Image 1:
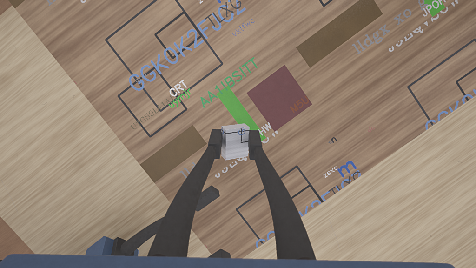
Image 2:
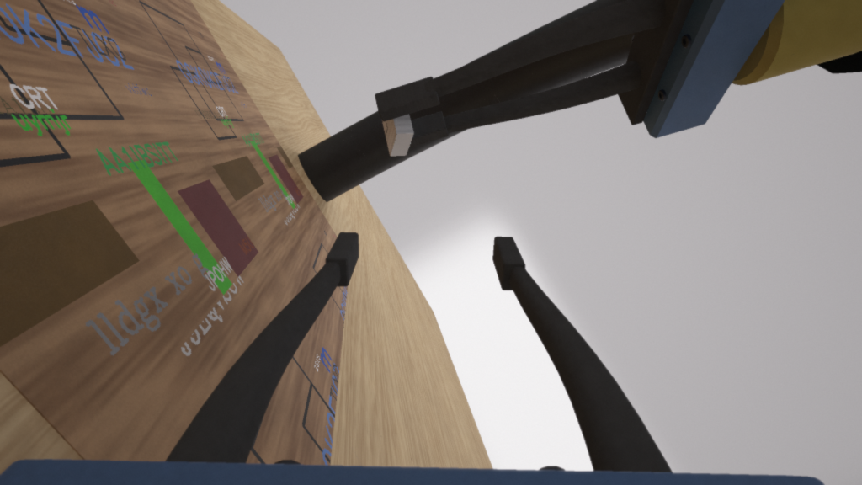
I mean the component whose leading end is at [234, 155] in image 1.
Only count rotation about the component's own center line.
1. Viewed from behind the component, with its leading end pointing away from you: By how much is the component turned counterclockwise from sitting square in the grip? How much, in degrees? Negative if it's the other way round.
25.2
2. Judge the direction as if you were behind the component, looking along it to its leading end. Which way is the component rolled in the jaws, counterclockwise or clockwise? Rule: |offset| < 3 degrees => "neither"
counterclockwise
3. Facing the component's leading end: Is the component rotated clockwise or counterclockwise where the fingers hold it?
clockwise
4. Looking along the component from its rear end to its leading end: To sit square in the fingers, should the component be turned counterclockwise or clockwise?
clockwise
